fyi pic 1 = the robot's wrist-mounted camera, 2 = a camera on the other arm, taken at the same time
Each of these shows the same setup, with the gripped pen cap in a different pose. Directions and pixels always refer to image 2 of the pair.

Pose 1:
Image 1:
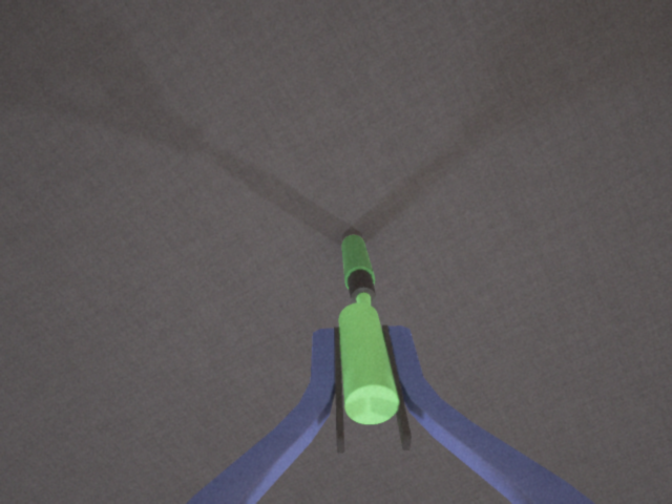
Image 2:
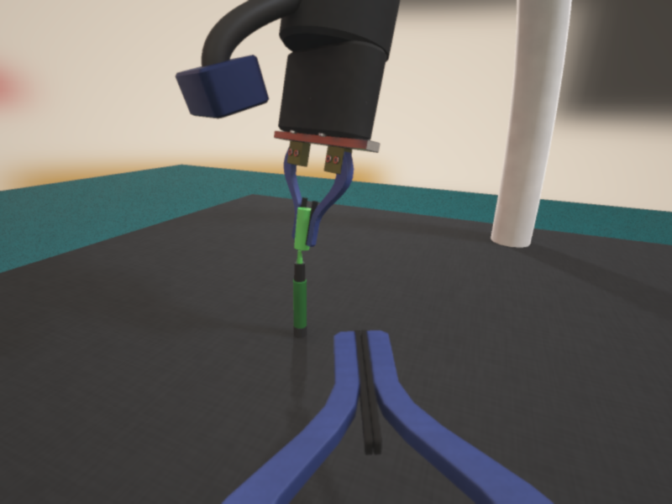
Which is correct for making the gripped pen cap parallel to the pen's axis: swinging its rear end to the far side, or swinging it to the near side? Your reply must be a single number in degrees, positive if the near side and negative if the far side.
5

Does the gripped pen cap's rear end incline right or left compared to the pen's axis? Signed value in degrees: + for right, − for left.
5

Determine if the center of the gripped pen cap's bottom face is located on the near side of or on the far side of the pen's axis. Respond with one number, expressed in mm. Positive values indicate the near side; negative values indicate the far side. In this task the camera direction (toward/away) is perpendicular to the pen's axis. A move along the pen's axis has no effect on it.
1.9
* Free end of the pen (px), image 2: (299, 250)

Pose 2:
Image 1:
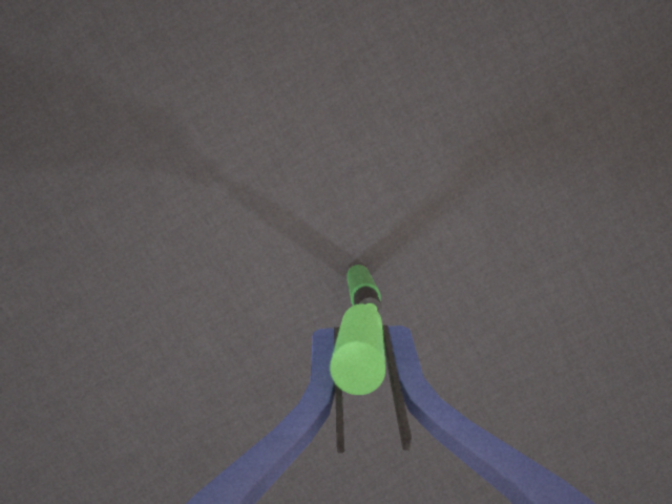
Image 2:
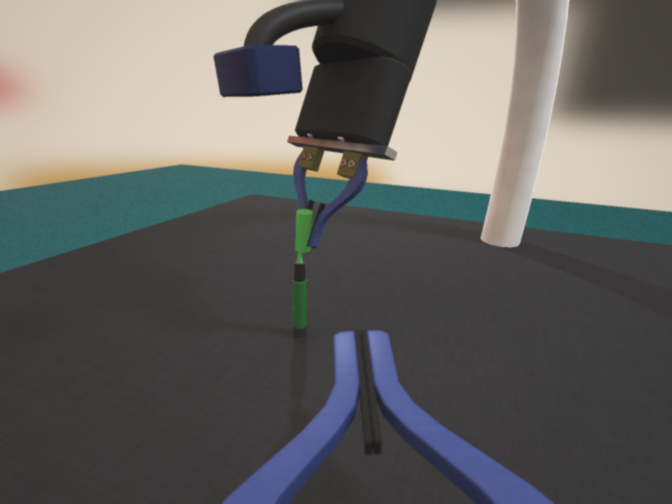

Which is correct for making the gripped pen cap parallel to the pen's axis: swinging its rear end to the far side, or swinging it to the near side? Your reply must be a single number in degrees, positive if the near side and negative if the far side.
-5

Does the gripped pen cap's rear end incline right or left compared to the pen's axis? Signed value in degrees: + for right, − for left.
3

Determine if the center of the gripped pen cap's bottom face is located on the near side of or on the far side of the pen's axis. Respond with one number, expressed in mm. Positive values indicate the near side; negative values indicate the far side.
2.6
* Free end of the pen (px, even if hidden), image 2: (299, 250)

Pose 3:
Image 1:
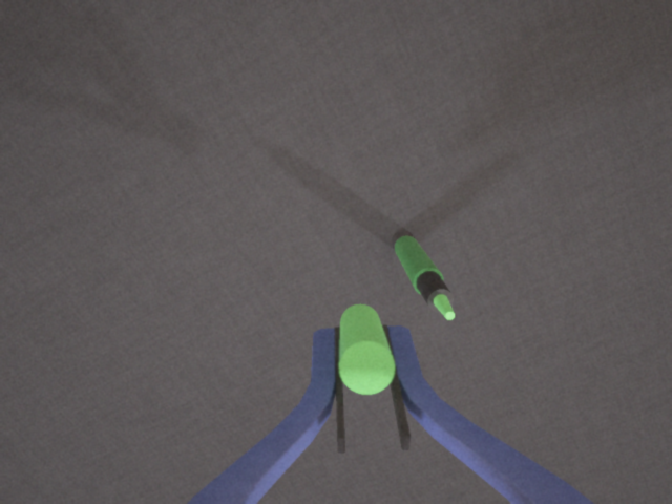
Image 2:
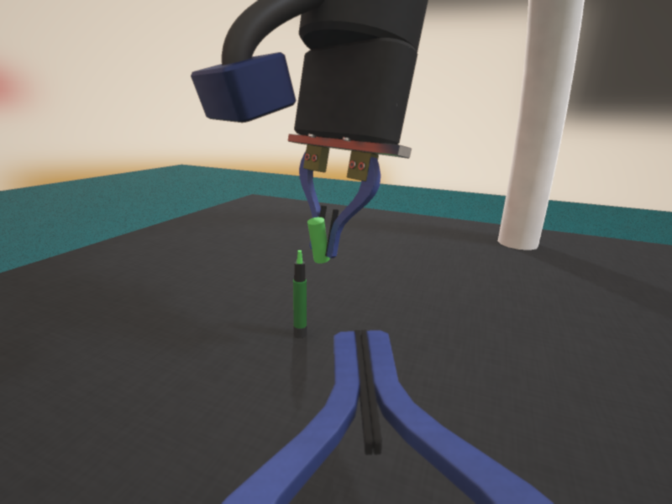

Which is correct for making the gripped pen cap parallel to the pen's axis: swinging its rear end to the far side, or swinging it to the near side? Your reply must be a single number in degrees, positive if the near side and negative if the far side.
-9

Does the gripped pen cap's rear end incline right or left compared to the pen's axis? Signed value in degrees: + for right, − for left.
-9

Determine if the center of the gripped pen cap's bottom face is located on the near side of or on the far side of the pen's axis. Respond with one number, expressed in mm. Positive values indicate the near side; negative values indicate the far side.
20.3
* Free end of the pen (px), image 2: (299, 250)

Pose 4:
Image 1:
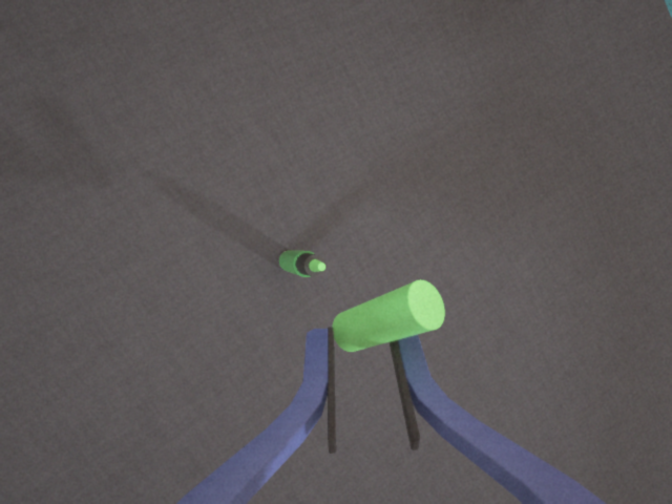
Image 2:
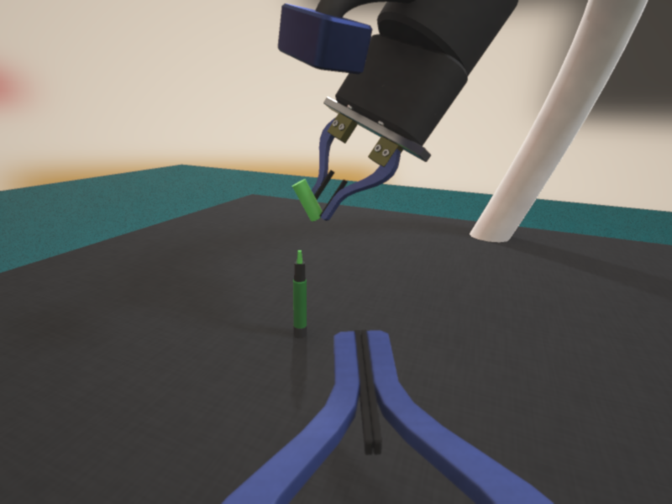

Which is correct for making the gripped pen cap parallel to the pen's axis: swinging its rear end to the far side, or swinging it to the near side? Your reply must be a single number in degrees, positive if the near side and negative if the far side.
4

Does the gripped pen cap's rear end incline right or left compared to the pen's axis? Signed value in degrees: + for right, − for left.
-29

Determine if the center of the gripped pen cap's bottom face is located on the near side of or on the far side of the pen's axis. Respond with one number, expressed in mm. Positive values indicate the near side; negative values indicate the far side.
-10.7
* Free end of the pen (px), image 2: (299, 250)

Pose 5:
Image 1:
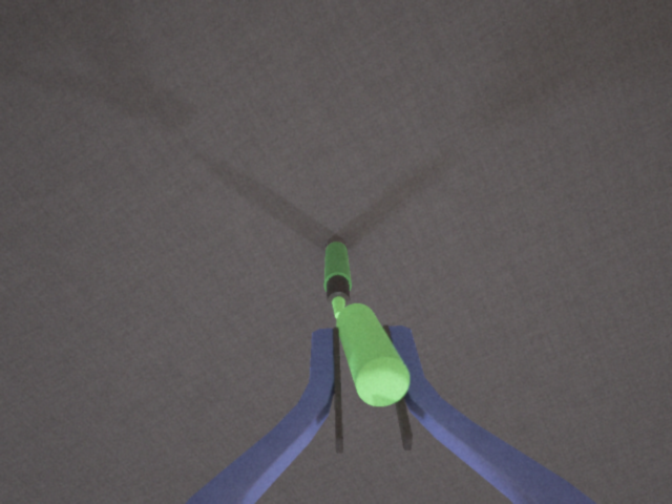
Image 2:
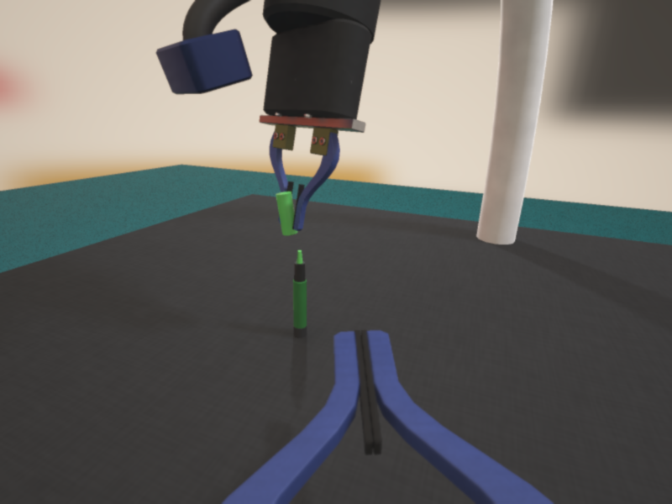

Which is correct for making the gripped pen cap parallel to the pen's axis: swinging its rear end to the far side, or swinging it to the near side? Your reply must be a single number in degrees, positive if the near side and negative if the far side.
3

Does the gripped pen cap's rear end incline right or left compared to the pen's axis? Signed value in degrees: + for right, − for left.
-8

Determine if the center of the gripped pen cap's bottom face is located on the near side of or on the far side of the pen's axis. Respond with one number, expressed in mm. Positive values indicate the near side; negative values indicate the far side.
-0.8
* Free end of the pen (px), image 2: (299, 250)

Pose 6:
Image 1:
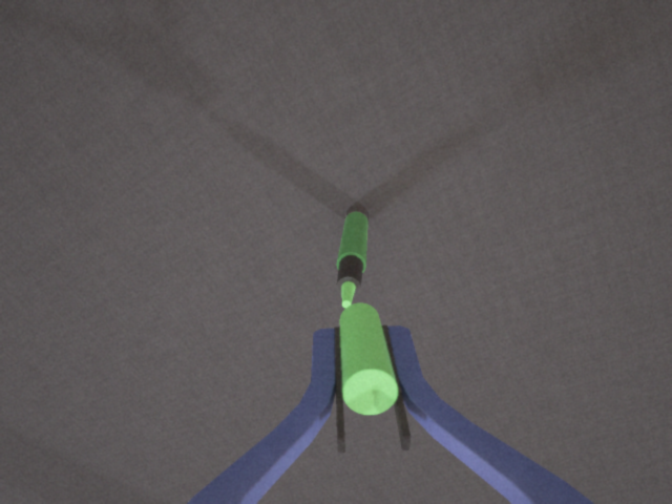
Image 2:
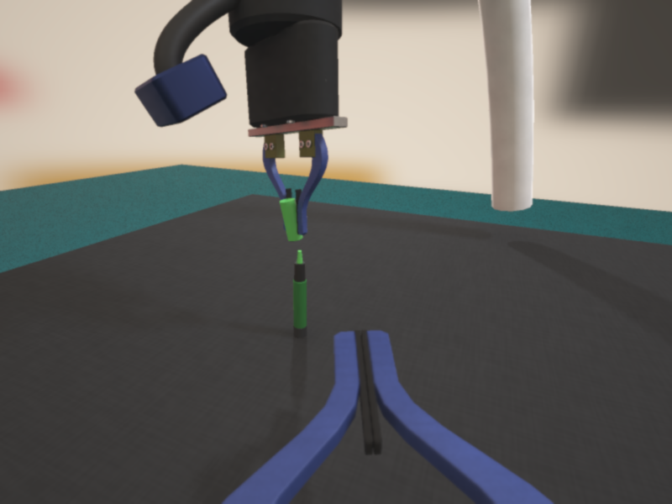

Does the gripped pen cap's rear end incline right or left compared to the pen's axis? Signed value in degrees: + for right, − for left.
-11

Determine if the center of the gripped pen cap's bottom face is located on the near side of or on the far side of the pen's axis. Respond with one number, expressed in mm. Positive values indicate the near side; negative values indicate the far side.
-3.1
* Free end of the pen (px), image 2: (299, 250)
